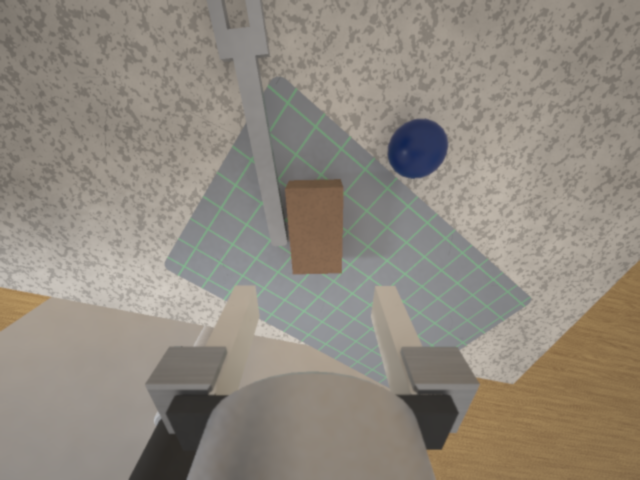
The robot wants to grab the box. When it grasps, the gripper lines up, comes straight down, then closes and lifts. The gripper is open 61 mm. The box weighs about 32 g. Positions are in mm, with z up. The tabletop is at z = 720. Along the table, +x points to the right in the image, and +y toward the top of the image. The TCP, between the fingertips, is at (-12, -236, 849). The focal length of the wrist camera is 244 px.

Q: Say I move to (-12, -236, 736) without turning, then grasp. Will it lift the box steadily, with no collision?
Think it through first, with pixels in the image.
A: Open fingertips: (284, 219) and (349, 220)
Their height above the table: 16 mm
Way in: clear.
The fingers overlap it by 14 mm from their tips.
Width at the pads: 48 mm
Once gripped, the pads press on it head-on.
Weight: about 32 g
Center of mass: (316, 228), 9 mm horizontally from the middle of where it's gripped
The pads can hold that.
Answer: Yes.

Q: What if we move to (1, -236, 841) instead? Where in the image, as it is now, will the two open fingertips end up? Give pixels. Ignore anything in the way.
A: (284, 291) and (393, 291)

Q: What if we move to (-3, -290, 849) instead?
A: (280, 367) and (377, 367)
